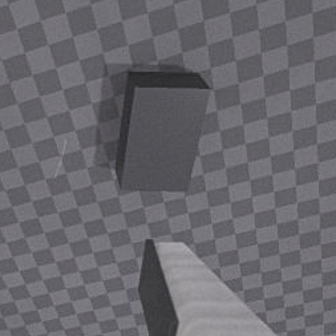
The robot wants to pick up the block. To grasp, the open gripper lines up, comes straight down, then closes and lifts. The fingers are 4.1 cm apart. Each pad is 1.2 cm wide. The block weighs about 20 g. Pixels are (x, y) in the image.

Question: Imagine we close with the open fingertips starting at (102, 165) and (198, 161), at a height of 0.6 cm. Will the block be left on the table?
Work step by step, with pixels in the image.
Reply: Way in: clear.
The fingers overlap it by 1.1 cm from their tips.
Width at the pads: 2.8 cm
Once gripped, the pads press on it head-on.
Weight: about 20 g
Center of mass: (158, 133), 1.6 cm horizontally from the middle of where it's gripped
The pads can hold that.
Answer: No.
